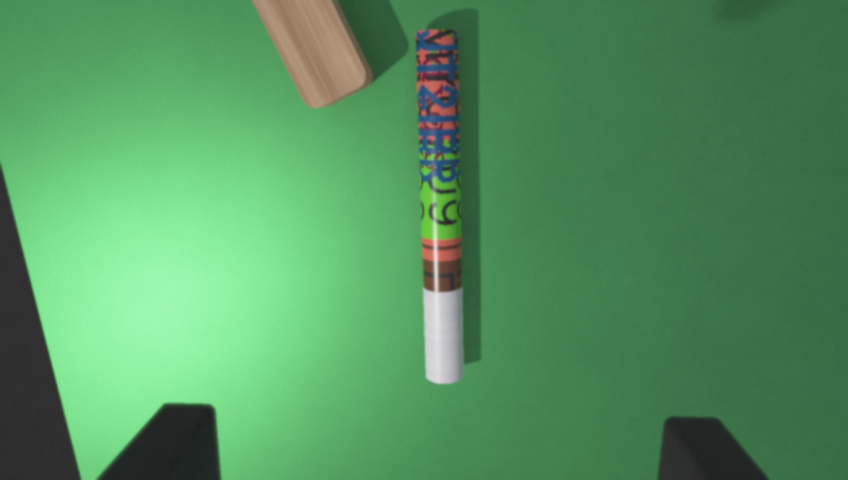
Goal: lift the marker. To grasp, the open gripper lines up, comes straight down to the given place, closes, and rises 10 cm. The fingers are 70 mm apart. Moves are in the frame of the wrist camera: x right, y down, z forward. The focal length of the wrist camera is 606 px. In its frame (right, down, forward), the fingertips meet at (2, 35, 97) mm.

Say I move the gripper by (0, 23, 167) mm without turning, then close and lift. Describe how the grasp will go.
It's held firmly, and lifts cleanly.

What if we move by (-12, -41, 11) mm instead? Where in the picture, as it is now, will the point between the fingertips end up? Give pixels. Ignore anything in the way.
(369, 208)

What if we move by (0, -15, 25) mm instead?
(434, 340)
